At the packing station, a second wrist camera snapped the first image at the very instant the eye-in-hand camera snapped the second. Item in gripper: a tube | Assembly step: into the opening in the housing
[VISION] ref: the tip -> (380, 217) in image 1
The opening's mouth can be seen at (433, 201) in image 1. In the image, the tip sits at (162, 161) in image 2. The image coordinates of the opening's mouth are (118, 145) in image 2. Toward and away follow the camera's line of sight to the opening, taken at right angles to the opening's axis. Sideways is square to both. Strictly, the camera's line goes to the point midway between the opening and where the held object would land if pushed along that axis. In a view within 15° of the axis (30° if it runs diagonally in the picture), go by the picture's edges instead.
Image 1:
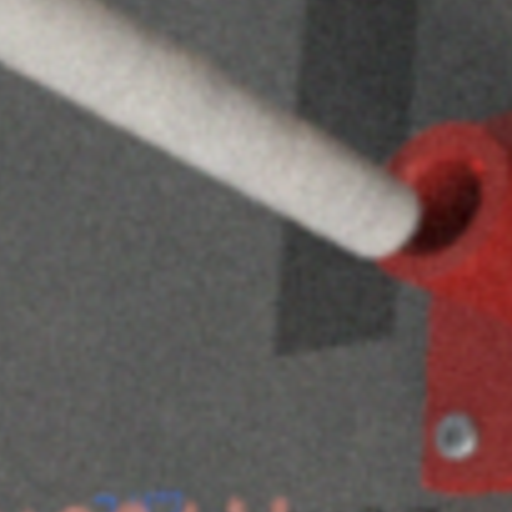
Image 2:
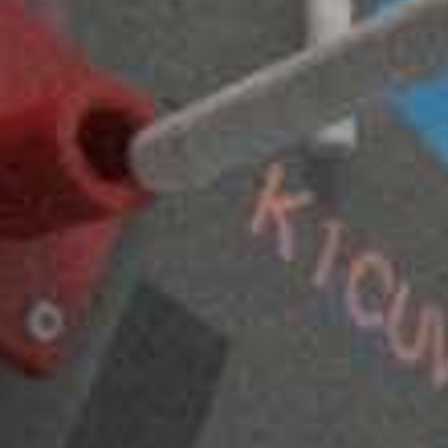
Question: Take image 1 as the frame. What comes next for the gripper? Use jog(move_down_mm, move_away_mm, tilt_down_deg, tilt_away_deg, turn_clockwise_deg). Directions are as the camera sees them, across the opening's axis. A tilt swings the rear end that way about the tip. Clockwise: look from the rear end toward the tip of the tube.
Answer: jog(-3.8, -4.0, 4, 6, 0)
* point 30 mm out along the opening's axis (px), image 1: (230, 108)
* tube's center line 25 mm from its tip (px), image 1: (238, 135)
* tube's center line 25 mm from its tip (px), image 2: (284, 104)
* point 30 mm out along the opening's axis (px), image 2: (291, 92)
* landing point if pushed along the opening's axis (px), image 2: (152, 164)
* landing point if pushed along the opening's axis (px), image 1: (391, 222)

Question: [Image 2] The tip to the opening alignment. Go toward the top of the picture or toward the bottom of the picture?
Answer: up

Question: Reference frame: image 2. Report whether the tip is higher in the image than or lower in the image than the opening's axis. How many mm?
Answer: 4 mm lower

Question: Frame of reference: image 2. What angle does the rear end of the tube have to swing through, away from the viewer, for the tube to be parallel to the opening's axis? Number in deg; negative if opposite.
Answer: 5
